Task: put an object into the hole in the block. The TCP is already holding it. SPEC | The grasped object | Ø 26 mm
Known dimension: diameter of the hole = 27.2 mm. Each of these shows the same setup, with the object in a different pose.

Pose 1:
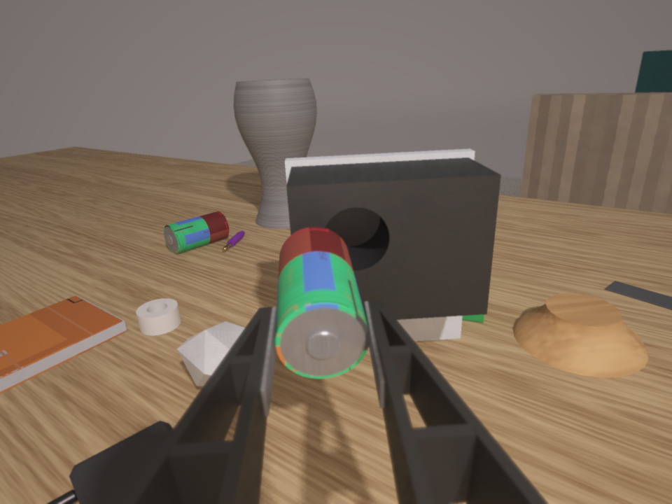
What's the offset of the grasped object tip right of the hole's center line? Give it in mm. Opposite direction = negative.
-17.1

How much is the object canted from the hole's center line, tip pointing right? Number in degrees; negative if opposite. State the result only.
-2

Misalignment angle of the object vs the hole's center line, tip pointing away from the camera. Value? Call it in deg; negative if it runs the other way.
-5

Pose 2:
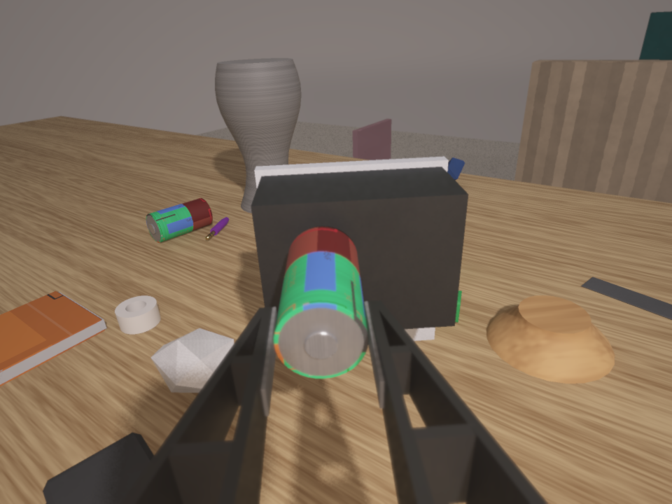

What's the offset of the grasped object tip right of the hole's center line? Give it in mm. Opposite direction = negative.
-0.2

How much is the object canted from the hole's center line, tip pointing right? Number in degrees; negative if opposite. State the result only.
2

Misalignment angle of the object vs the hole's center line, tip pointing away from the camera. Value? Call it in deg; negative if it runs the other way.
0

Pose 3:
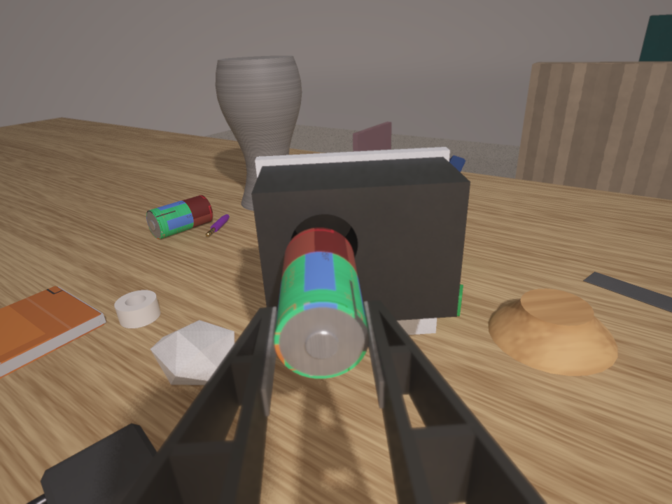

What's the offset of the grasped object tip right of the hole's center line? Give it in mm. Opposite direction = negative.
-2.1

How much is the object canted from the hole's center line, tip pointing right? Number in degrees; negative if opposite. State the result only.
0

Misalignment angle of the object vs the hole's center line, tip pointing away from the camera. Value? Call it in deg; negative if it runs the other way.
0

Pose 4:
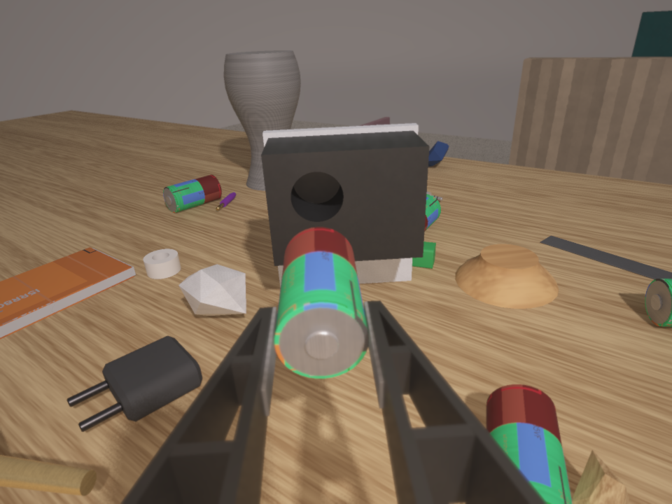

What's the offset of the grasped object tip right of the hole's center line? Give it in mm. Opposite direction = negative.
0.0

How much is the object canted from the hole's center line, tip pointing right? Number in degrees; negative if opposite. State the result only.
0

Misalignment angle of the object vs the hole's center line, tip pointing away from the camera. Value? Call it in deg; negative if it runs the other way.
0

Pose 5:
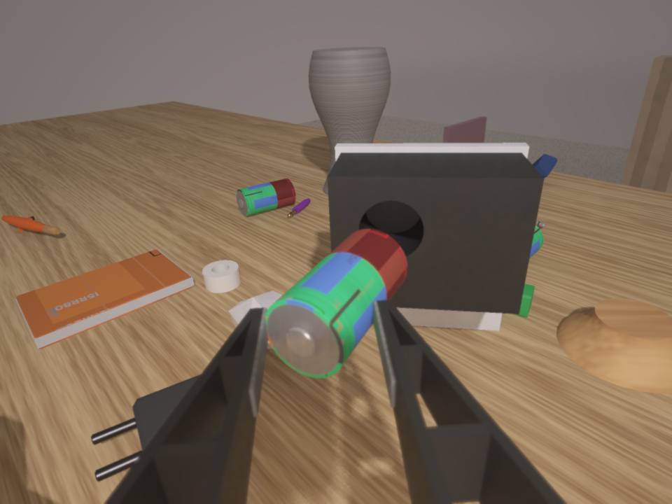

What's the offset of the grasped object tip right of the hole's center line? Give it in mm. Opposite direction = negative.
-5.0

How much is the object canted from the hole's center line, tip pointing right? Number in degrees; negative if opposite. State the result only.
19

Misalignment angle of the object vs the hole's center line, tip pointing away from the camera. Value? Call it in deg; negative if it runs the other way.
-2
